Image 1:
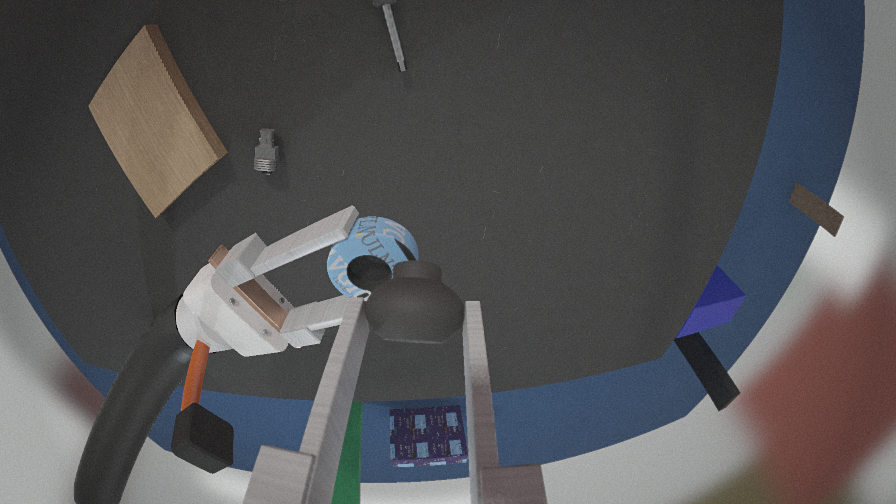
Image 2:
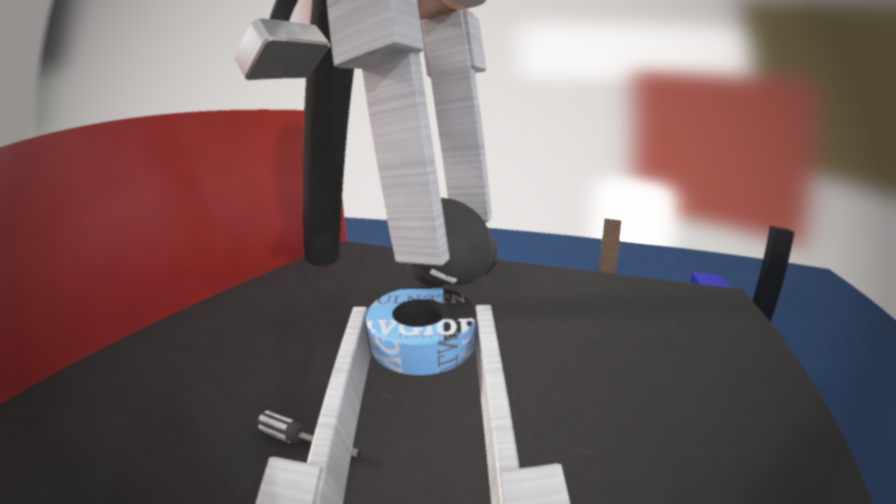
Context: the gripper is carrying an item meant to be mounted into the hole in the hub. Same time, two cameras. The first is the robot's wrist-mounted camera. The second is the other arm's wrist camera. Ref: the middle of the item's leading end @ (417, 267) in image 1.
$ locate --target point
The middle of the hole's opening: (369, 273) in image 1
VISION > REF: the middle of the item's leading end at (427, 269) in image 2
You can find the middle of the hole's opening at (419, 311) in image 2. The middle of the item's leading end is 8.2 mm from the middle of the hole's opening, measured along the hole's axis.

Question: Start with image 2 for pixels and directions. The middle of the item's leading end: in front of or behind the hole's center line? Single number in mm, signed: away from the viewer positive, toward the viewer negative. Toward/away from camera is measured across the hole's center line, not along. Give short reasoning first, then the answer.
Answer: Image 2: leading end at (427, 269), hole at (419, 311)
Image 1: leading end at (417, 267), hole at (369, 273)
Let g be the gap along the axis, d the offset away from image 2's camera, and s the offset to the right in image 2
s ≈ 4.7 mm
In image 2 it looks 20.5 mm out along the axis: 0.86 g + 0.51 d - 0.01 s = 20.5
In image 1 it looks -6.9 mm out along the axis: 0.65 g - 0.55 d + 0.53 s = -6.9
Solving: g = 8.1 mm, d = 26.6 mm
=> +26.6
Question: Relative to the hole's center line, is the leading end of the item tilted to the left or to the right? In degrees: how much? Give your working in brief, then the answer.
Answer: Leading end at (427, 269)
30 mm back along its center line: (457, 226)
If it were straight, that would be at (424, 209)
The difference has a component of 30.4 px to the right
At about 2.24 px/mm, that's 30.4 / 2.24 = 13.6 mm
Its rear end leans asin(13.6 / 30) = 27° that way, so its leading end points to the left
=> 27° left
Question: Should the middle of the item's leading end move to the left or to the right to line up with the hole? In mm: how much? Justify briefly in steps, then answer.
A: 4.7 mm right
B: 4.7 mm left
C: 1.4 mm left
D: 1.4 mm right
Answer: Leading end at (427, 269), hole at (419, 311)
Gap along the axis ≈ 8.2 mm
Pushed straight in, it lands at (428, 284)
Its miss has a component of 10.2 px to the right
Scale that way ≈ 2.17 px/mm
Offset = 10.2 / 2.17 = 4.7 mm
=> B
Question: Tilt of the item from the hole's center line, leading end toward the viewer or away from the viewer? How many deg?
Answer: 25° away
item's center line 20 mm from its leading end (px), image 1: (415, 309)
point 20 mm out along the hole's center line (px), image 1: (364, 301)
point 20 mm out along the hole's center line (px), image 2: (416, 268)
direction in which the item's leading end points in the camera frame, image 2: [-0.47, 0.66, 0.59]
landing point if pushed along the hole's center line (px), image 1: (417, 257)
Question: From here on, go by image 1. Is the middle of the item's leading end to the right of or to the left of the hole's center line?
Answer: right
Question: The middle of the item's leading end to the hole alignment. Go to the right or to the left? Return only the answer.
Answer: left
